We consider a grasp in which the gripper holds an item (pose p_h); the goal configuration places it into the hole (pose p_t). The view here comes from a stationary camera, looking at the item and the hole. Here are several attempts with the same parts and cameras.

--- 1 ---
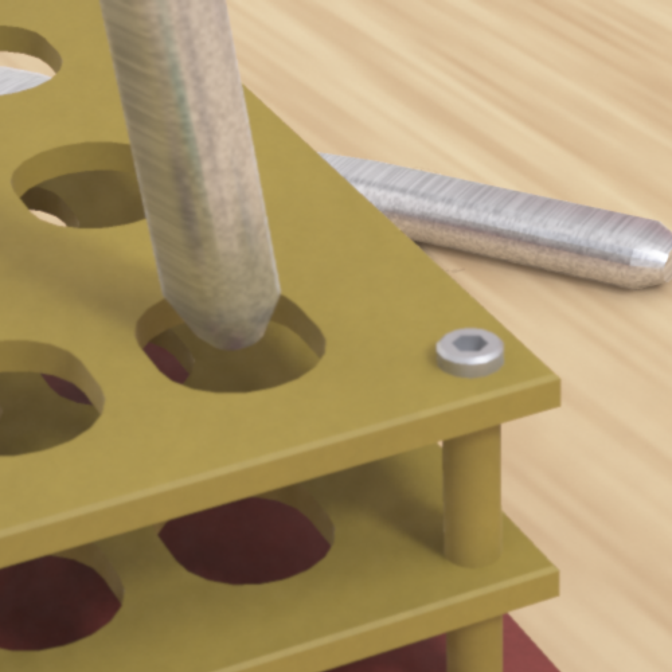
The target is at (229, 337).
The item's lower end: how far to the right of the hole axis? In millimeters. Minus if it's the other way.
0.0
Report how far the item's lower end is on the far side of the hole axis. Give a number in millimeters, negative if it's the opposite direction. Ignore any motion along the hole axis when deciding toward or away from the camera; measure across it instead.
0.4
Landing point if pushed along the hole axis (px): (228, 335)
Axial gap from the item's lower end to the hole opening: 0.5 mm

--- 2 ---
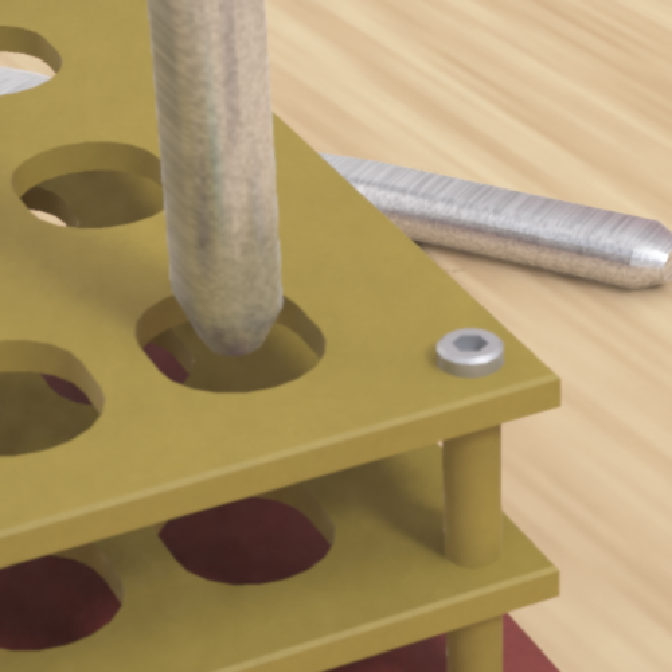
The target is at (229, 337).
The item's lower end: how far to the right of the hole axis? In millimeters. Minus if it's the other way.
0.0
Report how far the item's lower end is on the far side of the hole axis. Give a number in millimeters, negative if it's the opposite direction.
0.0
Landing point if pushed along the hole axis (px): (229, 337)
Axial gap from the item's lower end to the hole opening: 0.1 mm

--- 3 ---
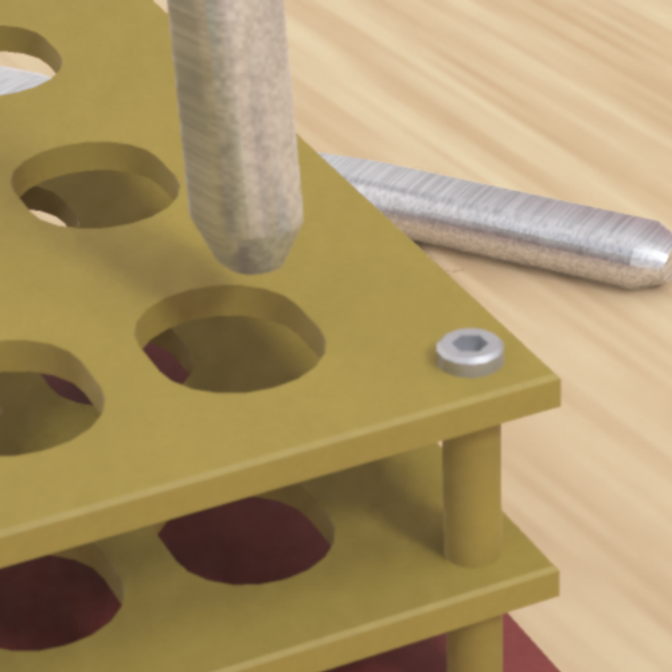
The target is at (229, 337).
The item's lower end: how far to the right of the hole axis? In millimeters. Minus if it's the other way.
2.2
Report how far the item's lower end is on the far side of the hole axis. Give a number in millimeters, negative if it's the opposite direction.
3.4
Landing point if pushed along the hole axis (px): (254, 315)
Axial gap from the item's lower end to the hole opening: 5.4 mm

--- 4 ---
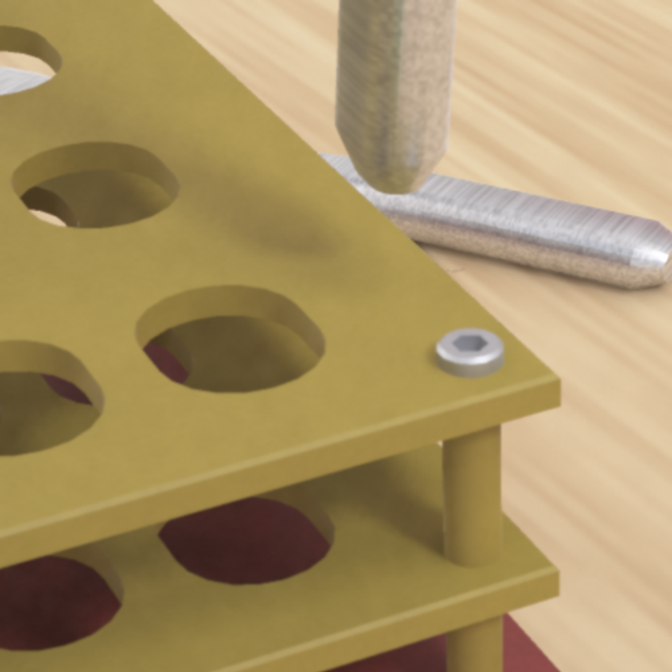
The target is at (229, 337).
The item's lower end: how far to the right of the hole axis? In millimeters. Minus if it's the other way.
14.2
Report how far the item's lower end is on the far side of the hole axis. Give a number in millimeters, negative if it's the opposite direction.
8.3
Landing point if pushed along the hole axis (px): (392, 281)
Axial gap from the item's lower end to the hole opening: 10.4 mm
